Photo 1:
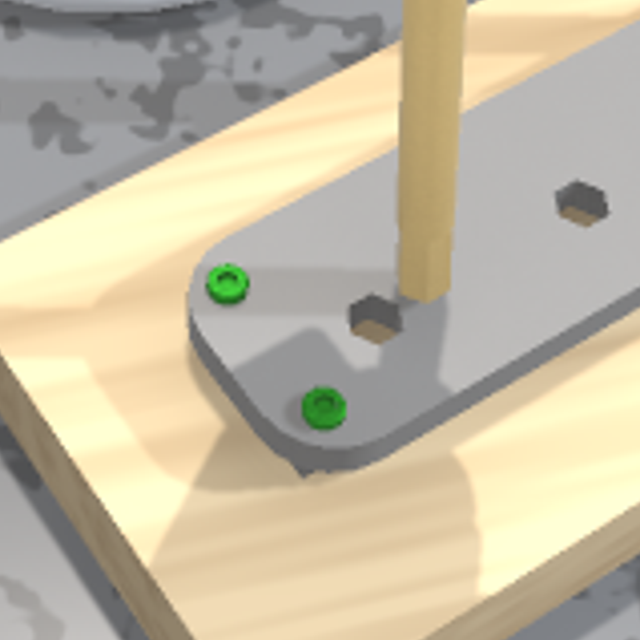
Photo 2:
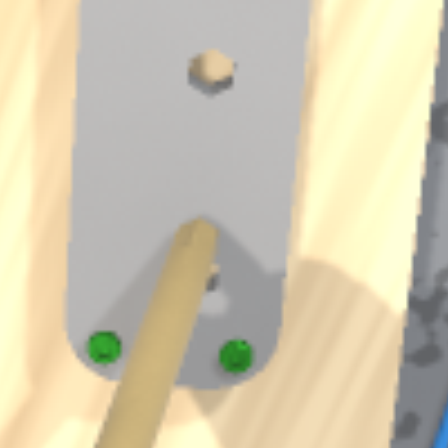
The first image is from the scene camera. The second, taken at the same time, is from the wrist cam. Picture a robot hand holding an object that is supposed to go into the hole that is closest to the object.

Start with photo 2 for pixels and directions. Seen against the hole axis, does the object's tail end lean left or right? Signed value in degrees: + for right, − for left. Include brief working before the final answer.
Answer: Tip at [198, 237]
50 mm back along its center line: [137, 409]
If it were straight, that would be at [193, 415]
The difference has a component of 56.3 px left
At about 9.18 px/mm, that's 56.3 / 9.18 = 6.1 mm
Its tail end leans asin(6.1 / 50) = 7° that way, so its tip points right
Final answer: -7
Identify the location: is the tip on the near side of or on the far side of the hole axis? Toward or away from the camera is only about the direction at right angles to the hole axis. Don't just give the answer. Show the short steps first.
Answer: Photo 2: tip at [198, 237], hole at [196, 276]
Photo 1: tip at [422, 283], hole at [375, 319]
Let g be the gap along the axis, d the offset away from photo 2's camera, and s the offset to the right in photo 2
s ≈ 0.2 mm
In photo 2 it looks -5.0 mm out along the axis: 0.41 g + 0.91 d = -5.0
In photo 1 it looks 4.5 mm out along the axis: 0.56 g - 0.6 d - 0.57 s = 4.5
Solving: g = 1.6 mm, d = -6.2 mm
Final answer: near side
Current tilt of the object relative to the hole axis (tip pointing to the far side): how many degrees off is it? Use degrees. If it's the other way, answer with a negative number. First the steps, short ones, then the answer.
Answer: Tip at [198, 237]
50 mm back along its center line: [137, 409]
If it were straight, that would be at [193, 415]
The difference has a component of 3.2 px to the near side
At about 8.11 px/mm, that's 3.2 / 8.11 = 0.4 mm
Its tail end leans asin(0.4 / 50) = 0° that way
Final answer: 0
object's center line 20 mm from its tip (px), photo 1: [428, 151]
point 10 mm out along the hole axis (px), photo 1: [383, 263]
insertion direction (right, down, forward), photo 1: [-0.01, 0.69, 0.73]
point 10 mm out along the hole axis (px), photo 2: [195, 308]
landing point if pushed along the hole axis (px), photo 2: [198, 233]
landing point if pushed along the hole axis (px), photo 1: [421, 292]
